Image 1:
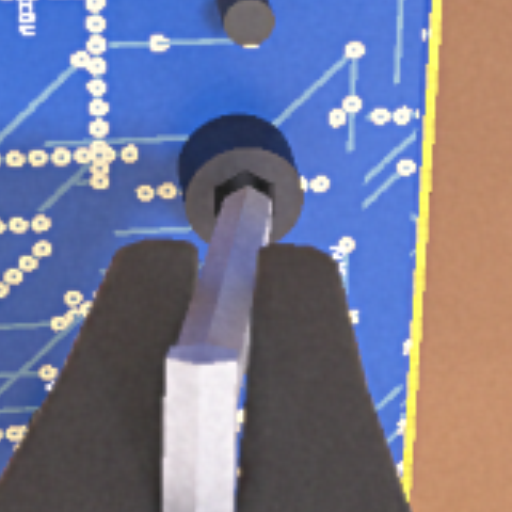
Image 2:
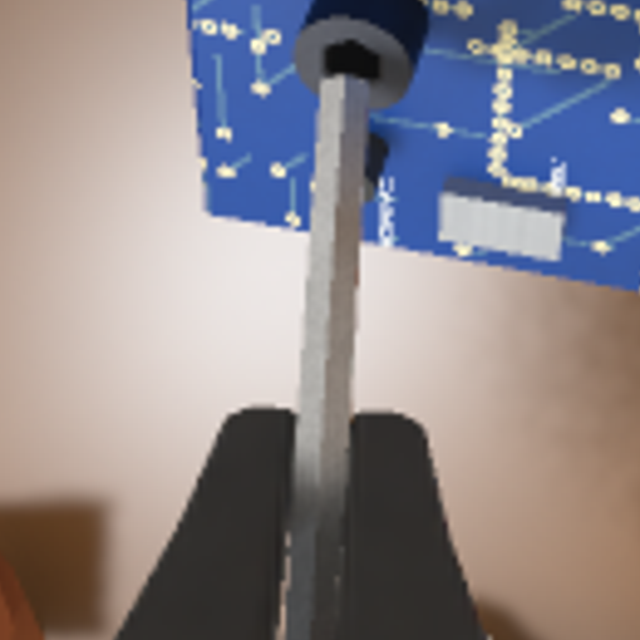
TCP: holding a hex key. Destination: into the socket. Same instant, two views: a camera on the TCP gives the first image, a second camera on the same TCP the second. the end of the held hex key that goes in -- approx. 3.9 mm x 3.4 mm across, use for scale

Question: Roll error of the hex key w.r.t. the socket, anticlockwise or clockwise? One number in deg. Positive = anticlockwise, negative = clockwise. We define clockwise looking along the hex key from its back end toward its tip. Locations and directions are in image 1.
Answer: -2
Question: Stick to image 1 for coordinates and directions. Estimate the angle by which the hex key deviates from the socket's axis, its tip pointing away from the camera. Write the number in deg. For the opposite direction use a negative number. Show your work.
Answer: Tip at (247,211)
30 mm back along its center line: (221,317)
If it were straight, that would be at (312,459)
The difference has a component of 142.2 px nearer to the camera
At about 14.29 px/mm, that's 142.2 / 14.29 = 10.0 mm
Its back end leans asin(10.0 / 30) = 19° that way, so its tip points further from the camera
Final answer: 19
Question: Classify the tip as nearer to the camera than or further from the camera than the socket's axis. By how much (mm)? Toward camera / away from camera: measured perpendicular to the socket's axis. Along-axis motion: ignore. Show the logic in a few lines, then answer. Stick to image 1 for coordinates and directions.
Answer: Image 1: tip at (247,211), socket at (244,201)
Image 2: tip at (345,86), socket at (352,65)
Let g be the gap along the axis, d the offset away from image 1's camera, and s the offset to the right in image 1
s ≈ 0.0 mm
In image 1 it looks 0.8 mm out along the axis: 0.49 g + 0.87 d = 0.8
In image 2 it looks 1.5 mm out along the axis: 0.69 g - 0.63 d + 0.35 s = 1.5
Solving: g = 2.0 mm, d = -0.2 mm
Final answer: nearer, 0.2 mm
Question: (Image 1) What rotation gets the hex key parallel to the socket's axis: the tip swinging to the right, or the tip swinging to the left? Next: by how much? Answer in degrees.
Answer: left, 6°
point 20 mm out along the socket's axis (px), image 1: (283,351)
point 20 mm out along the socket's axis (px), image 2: (275,272)
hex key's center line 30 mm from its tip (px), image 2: (319,499)
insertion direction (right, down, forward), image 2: [0.19, -0.76, 0.62]
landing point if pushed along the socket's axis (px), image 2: (352,68)
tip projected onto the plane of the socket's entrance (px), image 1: (244,198)
